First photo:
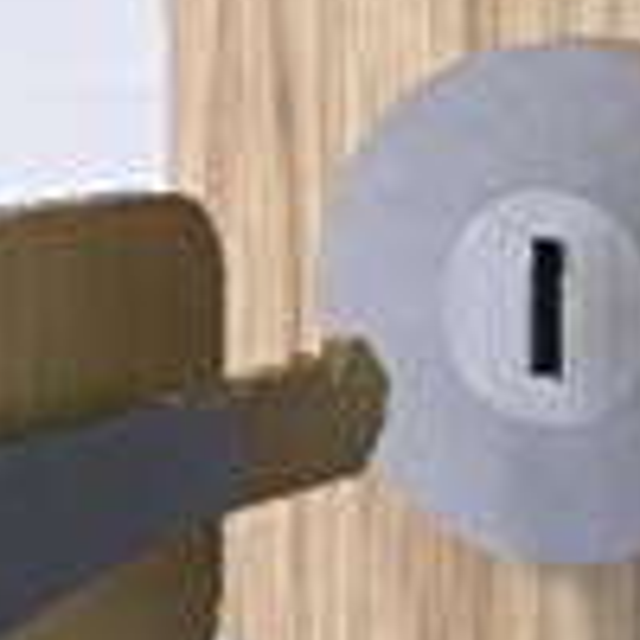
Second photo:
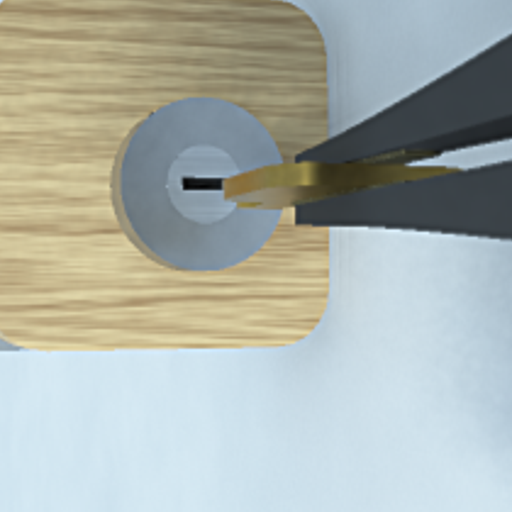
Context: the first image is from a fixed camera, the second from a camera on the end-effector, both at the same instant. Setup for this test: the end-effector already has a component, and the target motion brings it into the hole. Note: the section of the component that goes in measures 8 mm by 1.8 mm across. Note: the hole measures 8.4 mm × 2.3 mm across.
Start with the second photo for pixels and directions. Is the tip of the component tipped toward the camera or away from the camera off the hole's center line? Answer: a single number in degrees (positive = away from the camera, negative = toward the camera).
2

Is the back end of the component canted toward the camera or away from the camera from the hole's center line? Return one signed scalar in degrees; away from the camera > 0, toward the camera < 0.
-2

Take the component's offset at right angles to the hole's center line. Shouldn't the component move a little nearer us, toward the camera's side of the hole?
Yes

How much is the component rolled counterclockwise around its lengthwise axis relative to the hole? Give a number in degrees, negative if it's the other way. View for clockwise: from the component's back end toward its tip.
-1
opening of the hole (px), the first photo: [547, 308]
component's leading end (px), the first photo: [374, 397]
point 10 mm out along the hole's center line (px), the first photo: [477, 331]
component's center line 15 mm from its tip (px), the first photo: [251, 428]
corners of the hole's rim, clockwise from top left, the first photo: [530, 236], [565, 238], [563, 379], [528, 377]
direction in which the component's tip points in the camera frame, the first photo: [0.44, -0.20, 0.88]
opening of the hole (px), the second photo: [204, 183]
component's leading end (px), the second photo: [252, 204]
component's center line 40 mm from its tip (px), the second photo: [356, 181]
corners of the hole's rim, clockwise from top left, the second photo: [182, 177], [226, 178], [226, 190], [182, 189]
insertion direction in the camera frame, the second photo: [-0.24, 0.02, 0.97]
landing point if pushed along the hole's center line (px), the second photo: [223, 210]
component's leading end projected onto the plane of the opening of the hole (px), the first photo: [474, 362]

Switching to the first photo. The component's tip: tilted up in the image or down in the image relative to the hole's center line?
down

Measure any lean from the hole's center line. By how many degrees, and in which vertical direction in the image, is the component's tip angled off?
2° down
